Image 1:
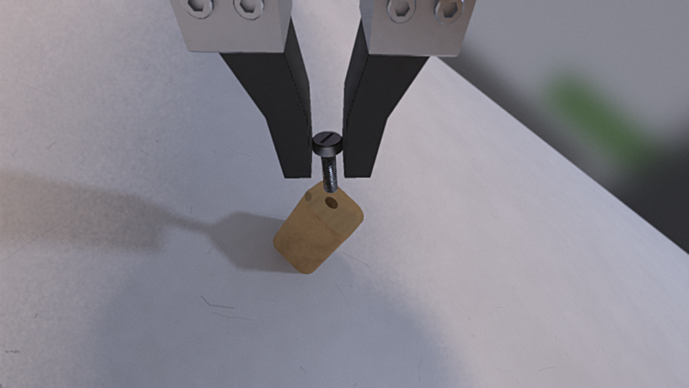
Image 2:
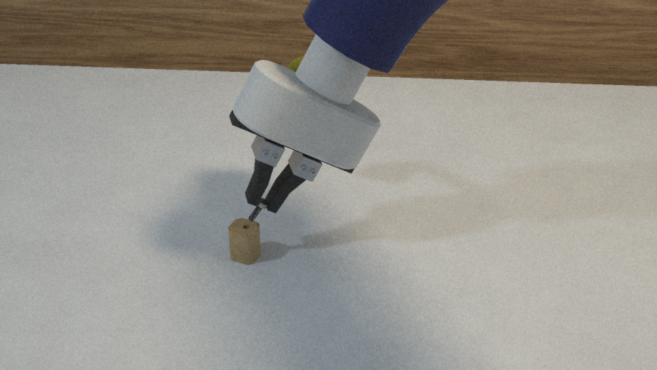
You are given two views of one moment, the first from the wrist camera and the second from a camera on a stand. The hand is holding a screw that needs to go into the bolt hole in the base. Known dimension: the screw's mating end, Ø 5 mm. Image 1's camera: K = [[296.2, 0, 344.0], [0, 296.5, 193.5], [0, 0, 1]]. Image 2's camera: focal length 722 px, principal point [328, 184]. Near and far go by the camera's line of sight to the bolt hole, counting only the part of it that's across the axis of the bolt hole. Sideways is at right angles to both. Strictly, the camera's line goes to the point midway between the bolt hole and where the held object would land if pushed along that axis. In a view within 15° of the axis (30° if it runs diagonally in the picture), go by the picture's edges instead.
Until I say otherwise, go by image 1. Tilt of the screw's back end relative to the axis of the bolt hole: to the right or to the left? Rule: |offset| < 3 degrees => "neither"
Left

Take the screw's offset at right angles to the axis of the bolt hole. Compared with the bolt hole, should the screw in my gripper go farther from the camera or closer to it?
It should go farther from the camera.

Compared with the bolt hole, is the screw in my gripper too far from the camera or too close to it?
It's too close to the camera.

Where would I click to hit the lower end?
[330, 189]

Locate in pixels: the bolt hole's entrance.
[331, 202]

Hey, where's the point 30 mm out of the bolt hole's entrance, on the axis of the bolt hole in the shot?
[379, 144]

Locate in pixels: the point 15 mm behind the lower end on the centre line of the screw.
[328, 152]

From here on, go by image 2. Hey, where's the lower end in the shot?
[250, 219]

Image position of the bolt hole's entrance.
[246, 226]

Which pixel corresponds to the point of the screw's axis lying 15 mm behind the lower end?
[260, 206]

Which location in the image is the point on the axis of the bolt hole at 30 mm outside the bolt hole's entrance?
[244, 195]

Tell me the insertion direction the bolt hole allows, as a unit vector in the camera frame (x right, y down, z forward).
[-0.01, 0.85, 0.52]

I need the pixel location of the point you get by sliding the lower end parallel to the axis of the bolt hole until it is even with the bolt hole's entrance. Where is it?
[250, 226]

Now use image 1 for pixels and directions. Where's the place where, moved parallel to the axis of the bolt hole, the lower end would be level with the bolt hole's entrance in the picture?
[322, 199]

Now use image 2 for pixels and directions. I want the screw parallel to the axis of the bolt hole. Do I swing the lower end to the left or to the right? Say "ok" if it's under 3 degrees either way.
Right

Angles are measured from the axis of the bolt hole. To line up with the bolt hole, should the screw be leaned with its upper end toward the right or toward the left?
Its upper end should be leaned toward the left.
